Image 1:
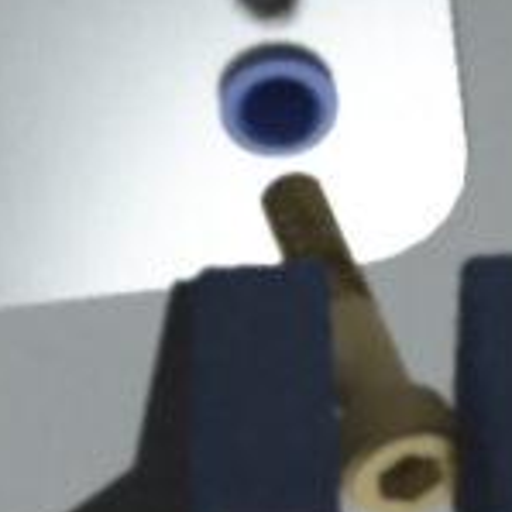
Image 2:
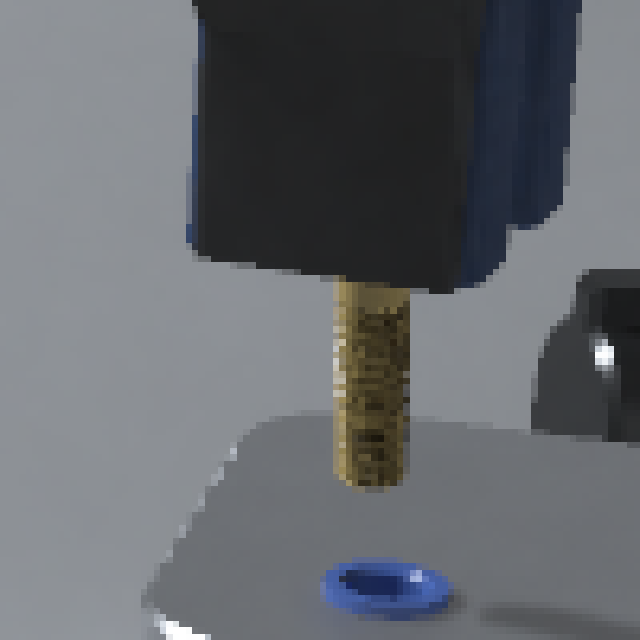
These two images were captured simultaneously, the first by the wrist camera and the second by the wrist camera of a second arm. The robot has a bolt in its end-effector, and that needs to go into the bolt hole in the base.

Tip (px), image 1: (290,196)
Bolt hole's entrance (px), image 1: (278,111)
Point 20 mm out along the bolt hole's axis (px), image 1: (282,258)
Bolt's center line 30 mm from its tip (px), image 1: (394,442)
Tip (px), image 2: (371,473)
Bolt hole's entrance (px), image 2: (387,582)
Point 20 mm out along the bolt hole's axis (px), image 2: (405,354)
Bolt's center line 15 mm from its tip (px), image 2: (372,315)
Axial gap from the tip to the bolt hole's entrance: 9.6 mm
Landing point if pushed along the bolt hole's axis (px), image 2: (363,581)
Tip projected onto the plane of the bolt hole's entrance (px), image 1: (288,128)
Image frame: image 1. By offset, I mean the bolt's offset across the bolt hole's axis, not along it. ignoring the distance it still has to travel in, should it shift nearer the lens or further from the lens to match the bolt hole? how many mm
nearer the lens, 1.8 mm
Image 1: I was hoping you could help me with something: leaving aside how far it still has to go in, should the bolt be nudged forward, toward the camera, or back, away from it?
forward
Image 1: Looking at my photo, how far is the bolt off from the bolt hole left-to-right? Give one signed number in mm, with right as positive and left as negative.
+0.8 mm
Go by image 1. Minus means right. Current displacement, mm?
-0.8 mm
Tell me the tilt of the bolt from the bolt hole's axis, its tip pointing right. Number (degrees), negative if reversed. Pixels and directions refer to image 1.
-13
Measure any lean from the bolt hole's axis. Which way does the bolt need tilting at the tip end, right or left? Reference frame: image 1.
Right
